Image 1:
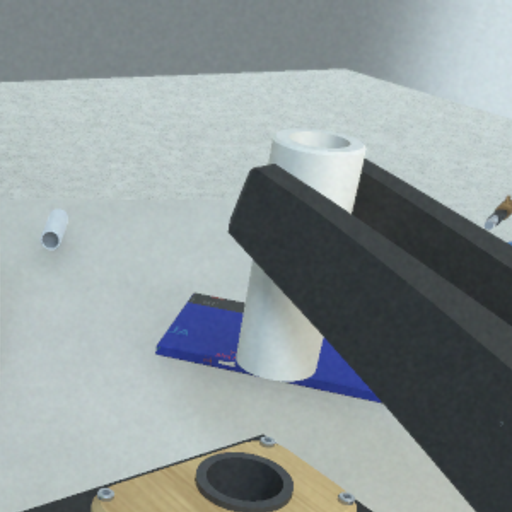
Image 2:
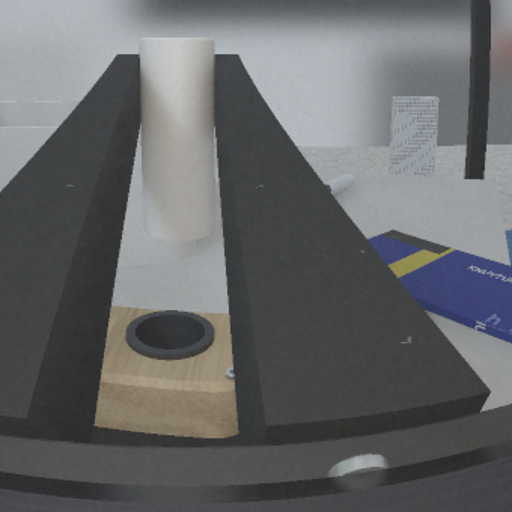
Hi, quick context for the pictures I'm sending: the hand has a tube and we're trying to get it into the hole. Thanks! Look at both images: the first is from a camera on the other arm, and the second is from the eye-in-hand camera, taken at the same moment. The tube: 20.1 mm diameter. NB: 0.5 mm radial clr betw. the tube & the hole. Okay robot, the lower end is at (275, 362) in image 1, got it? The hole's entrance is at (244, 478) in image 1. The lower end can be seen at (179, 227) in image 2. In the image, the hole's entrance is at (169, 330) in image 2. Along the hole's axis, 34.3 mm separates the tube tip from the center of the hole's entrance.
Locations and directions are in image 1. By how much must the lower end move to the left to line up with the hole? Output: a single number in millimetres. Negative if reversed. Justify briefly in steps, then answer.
Lower end at (275, 362), hole at (244, 478)
Gap along the axis ≈ 34.3 mm
Pushed straight in, it lands at (253, 474)
Its miss has a component of 7.8 px to the right
Scale that way ≈ 3.69 px/mm
Offset = 7.8 / 3.69 = 2.1 mm
Answer: +2.1
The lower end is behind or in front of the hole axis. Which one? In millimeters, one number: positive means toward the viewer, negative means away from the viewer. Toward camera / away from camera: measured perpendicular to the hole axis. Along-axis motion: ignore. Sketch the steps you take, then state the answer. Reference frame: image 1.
Image 1: lower end at (275, 362), hole at (244, 478)
Image 2: lower end at (179, 227), hole at (169, 330)
Let g be the gap along the axis, d the offset away from image 1's camera, and s the offset to the right in image 1
s ≈ 2.1 mm
In image 1 it looks 30.2 mm out along the axis: 0.84 g + 0.55 d = 30.2
In image 2 it looks 3.5 mm across the axis (right is positive): 0.84 d + 0.54 s = 3.5
Solving: g = 34.1 mm, d = 2.8 mm
Answer: -2.8
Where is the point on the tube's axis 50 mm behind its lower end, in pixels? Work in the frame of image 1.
(316, 155)
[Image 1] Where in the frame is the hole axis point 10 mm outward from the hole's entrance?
(250, 447)
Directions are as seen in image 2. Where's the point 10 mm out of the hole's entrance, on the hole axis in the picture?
(169, 302)
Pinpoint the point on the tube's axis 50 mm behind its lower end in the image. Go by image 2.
(177, 50)
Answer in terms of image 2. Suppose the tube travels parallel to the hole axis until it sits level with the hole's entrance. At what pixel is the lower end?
(181, 331)
